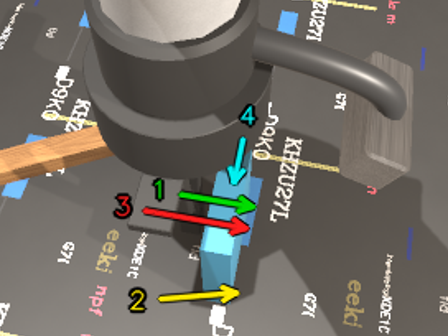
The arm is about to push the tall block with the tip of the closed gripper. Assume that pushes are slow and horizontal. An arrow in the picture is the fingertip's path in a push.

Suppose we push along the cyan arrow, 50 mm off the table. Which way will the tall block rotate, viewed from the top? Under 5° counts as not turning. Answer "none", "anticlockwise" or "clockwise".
none
